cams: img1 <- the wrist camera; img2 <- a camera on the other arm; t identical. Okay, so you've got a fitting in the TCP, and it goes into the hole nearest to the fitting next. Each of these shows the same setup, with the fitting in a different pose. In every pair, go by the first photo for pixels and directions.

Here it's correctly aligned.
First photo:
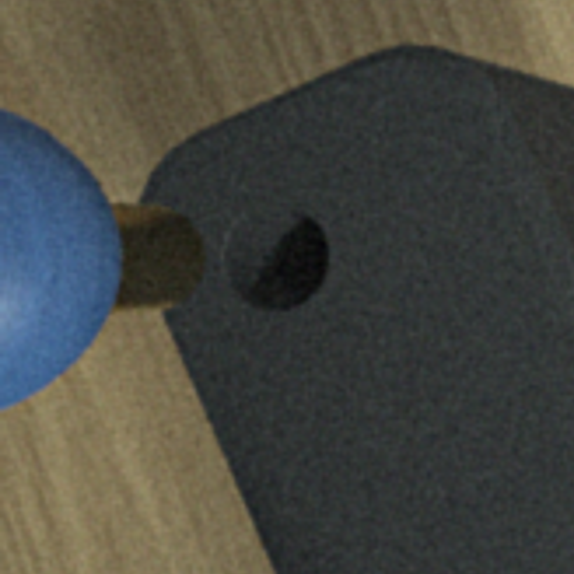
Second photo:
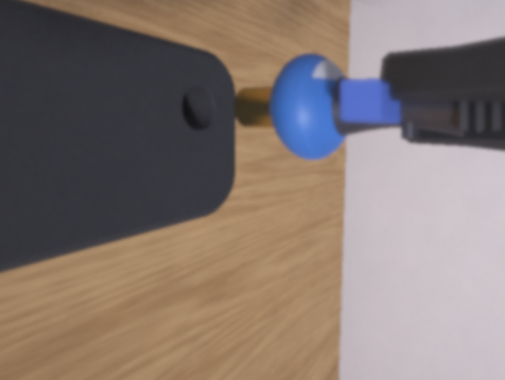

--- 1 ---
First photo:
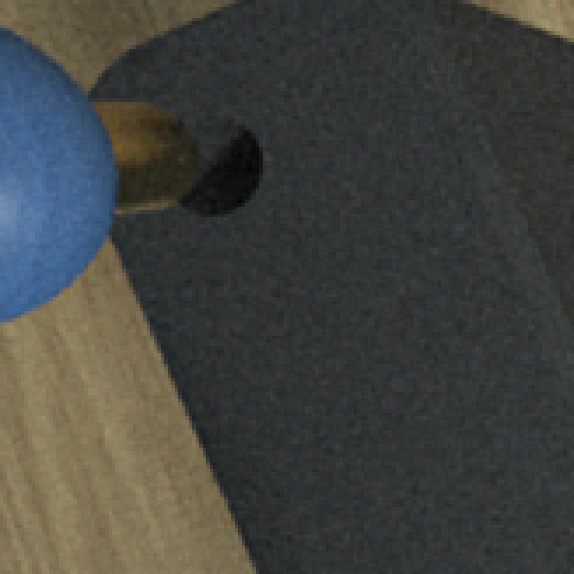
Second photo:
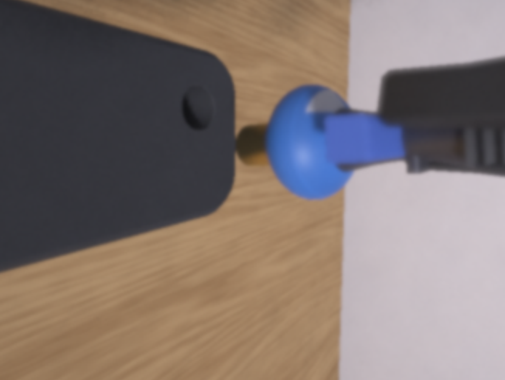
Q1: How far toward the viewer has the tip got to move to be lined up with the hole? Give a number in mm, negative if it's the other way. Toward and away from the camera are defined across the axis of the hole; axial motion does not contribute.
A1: -7.2
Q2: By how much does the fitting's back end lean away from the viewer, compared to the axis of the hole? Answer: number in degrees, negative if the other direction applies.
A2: -1
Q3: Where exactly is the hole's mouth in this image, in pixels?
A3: [210, 164]

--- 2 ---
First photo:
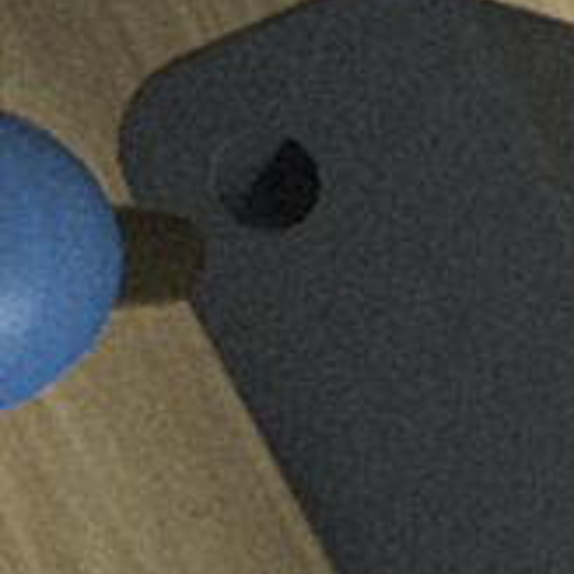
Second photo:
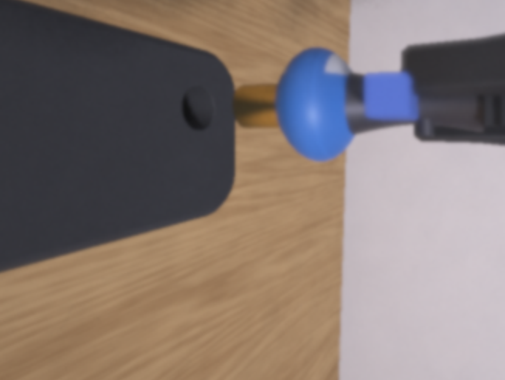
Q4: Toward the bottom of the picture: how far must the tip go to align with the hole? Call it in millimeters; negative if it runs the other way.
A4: -5.0
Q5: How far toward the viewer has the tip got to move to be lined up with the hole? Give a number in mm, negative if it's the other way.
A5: -2.1
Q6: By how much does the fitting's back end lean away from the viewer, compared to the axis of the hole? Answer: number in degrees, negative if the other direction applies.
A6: 3
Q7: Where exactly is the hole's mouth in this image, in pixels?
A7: [265, 181]

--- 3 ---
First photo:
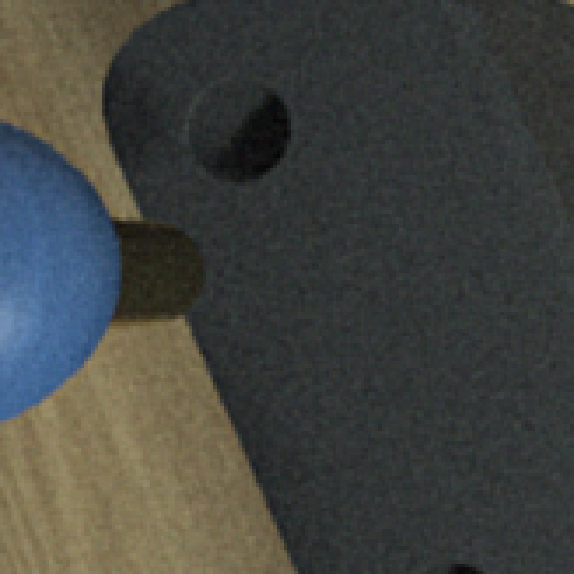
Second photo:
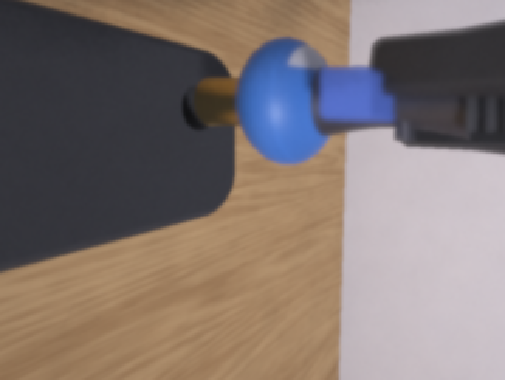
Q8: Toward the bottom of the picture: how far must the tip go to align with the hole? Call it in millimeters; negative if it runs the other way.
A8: -10.4
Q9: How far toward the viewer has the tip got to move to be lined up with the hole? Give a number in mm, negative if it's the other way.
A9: -5.3
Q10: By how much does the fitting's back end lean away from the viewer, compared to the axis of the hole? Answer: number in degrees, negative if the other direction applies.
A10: 0
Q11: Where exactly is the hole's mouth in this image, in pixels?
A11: [238, 129]

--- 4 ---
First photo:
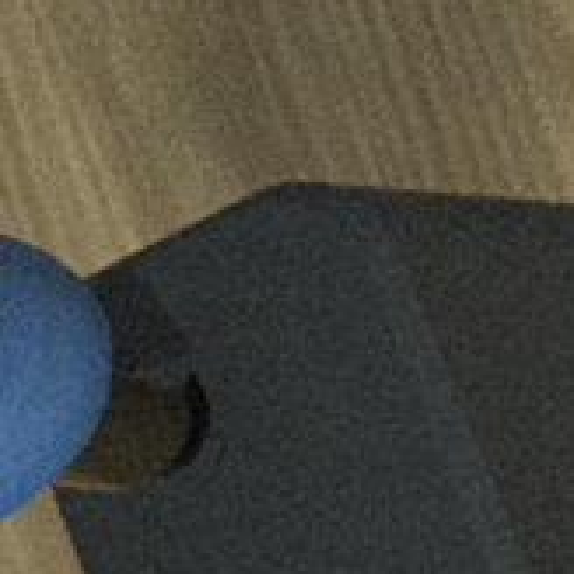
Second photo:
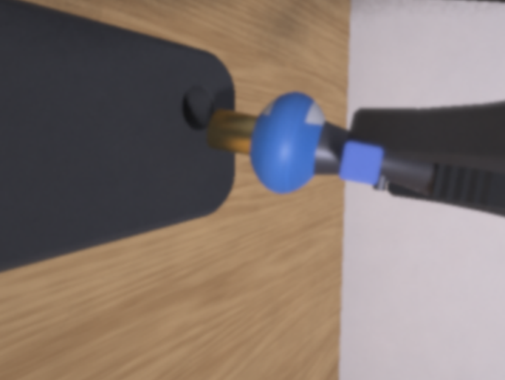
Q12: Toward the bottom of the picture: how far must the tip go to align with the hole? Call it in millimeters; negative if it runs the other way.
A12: -1.0
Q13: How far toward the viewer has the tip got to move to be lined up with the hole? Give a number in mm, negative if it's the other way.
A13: -4.0
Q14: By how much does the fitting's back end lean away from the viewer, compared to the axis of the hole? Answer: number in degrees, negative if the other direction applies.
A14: -7
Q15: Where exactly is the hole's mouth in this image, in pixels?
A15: [156, 416]
